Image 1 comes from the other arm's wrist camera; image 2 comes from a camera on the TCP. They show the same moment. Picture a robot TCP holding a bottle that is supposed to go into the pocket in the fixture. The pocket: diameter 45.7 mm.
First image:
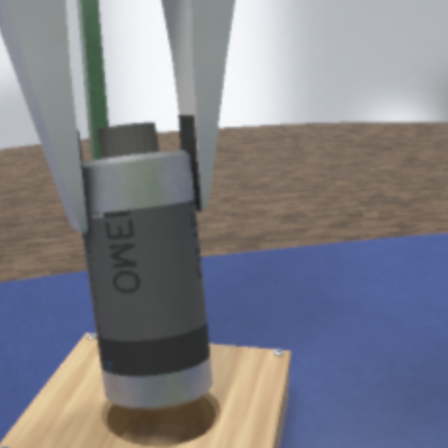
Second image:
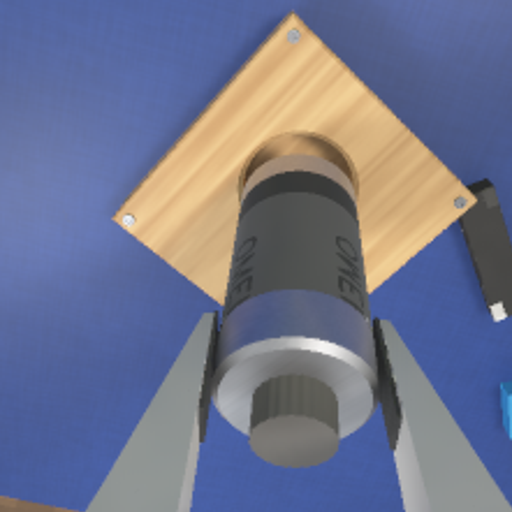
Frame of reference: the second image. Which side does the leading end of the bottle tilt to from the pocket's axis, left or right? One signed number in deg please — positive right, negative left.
3.5
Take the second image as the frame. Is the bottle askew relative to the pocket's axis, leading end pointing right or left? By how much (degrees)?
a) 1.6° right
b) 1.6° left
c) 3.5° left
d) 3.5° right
d
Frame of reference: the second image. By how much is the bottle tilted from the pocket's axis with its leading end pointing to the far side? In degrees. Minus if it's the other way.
-12.4
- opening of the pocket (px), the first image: (161, 410)
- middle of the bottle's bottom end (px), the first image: (159, 391)
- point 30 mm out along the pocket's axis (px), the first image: (158, 347)
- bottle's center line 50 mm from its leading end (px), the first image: (145, 271)
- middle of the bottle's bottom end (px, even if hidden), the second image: (298, 201)
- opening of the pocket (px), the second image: (298, 190)
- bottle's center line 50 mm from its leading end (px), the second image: (296, 286)
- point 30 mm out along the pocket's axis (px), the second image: (301, 218)
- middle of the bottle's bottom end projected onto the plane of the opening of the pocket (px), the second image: (297, 194)
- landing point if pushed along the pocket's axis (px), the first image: (159, 409)
